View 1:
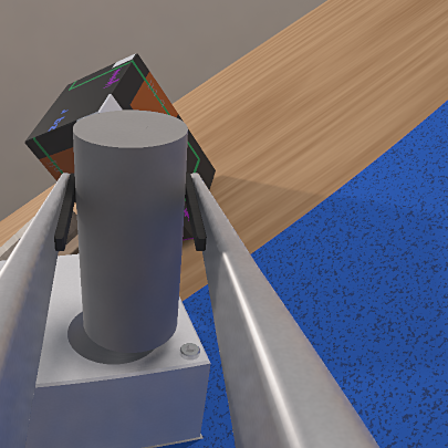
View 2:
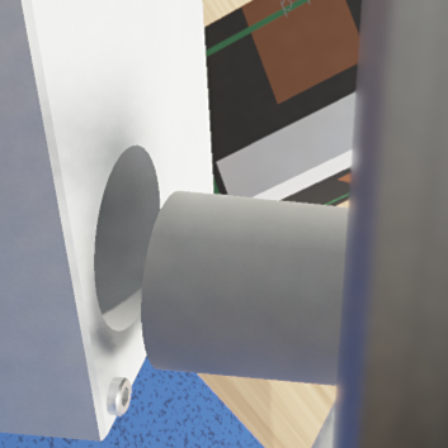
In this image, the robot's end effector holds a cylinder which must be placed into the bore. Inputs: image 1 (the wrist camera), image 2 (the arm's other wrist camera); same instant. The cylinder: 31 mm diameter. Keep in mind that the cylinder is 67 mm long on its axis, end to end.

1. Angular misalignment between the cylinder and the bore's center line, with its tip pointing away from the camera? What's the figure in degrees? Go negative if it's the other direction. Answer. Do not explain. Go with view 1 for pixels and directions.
0.0
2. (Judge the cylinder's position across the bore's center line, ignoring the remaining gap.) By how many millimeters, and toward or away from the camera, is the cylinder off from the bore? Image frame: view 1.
3.5 mm toward the camera.
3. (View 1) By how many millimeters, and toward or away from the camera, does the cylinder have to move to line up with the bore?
3.5 mm away from the camera.
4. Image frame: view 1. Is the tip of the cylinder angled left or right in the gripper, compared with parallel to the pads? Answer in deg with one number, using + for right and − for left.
0.0
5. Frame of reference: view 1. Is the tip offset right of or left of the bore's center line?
Right
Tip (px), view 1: (130, 320)
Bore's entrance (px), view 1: (114, 331)
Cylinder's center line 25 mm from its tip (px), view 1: (130, 258)
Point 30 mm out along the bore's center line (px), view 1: (112, 260)
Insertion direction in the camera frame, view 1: [0.00, 0.92, 0.38]
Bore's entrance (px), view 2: (130, 238)
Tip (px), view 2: (171, 279)
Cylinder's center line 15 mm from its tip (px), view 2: (259, 288)
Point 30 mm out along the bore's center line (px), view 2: (304, 255)
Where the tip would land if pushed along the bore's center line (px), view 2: (125, 275)
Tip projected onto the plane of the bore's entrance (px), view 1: (130, 338)
